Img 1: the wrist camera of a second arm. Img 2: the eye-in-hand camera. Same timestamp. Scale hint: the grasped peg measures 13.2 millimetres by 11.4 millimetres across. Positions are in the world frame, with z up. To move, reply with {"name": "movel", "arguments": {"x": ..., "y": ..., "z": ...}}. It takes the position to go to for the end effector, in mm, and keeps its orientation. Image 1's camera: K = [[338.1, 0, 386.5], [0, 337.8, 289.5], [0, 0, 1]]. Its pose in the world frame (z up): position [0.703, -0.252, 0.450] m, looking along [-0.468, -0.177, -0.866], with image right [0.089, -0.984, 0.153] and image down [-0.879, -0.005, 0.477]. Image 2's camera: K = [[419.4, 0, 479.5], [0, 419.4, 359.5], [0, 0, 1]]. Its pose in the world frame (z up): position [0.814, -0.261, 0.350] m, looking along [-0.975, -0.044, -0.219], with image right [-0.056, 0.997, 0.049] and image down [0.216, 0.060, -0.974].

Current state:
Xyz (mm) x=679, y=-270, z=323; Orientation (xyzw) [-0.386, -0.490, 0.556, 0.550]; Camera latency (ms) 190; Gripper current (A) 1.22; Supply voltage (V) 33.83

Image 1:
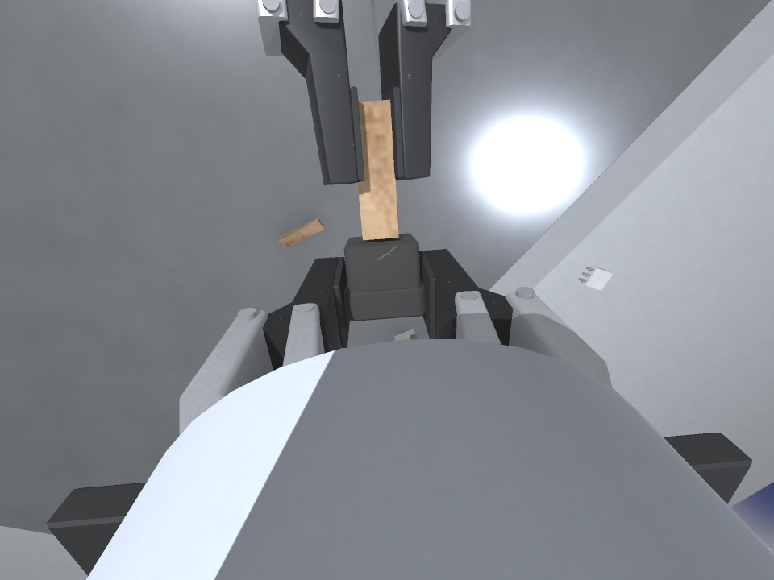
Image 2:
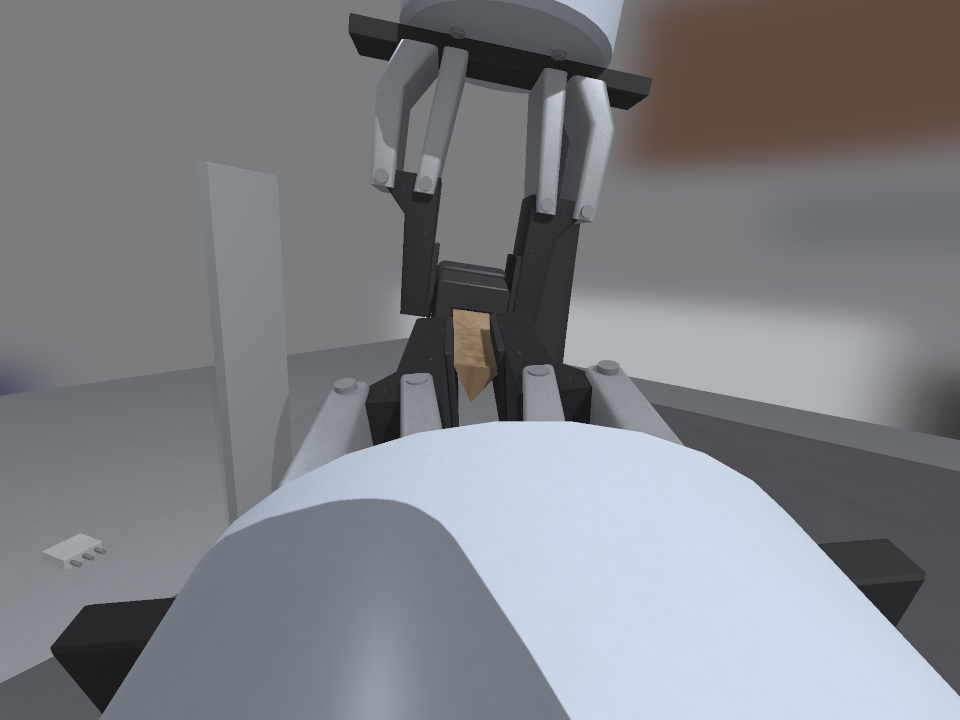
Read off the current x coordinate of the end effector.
679 mm

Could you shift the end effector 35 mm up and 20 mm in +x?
{"name": "movel", "arguments": {"x": 699, "y": -270, "z": 358}}
